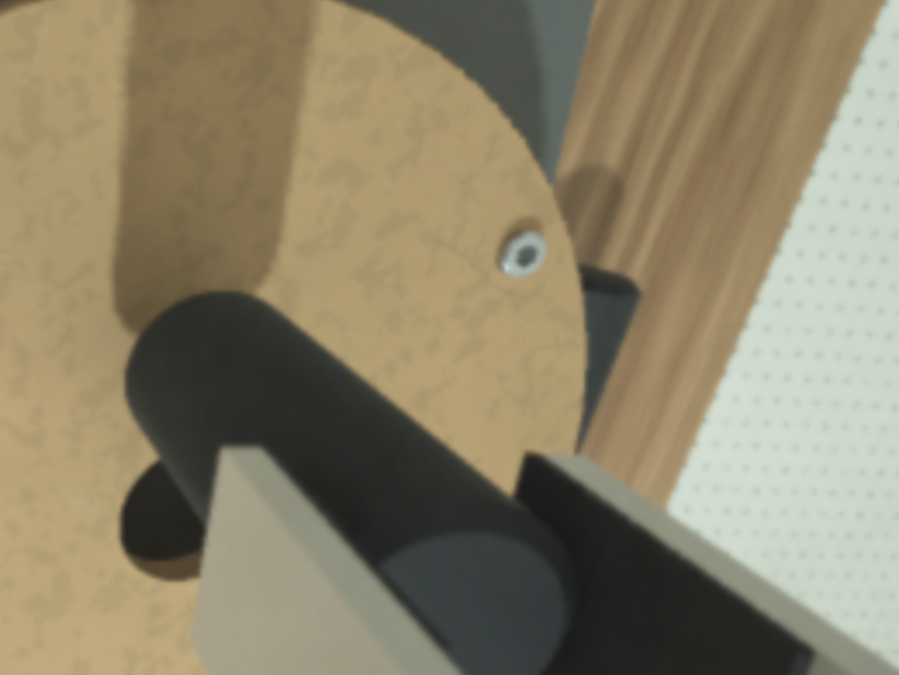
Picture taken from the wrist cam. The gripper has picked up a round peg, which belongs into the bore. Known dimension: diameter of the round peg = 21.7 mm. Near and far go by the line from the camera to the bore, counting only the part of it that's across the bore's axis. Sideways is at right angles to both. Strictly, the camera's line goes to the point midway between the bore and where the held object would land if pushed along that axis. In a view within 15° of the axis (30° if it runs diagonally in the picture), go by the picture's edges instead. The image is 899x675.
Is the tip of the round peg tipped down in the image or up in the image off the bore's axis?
up

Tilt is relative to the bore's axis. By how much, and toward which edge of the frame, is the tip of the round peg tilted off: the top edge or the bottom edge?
5.8° toward the top edge

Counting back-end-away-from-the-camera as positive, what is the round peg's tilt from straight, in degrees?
-7.9 degrees

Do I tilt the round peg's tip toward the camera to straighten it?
Yes.

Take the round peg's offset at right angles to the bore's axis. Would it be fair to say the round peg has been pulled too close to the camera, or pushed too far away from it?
pulled
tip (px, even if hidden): (207, 369)
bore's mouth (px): (192, 513)
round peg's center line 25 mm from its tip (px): (282, 451)
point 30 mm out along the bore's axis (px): (312, 632)
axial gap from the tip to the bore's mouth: 8.1 mm
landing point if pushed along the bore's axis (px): (177, 347)
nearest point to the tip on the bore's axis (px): (220, 541)
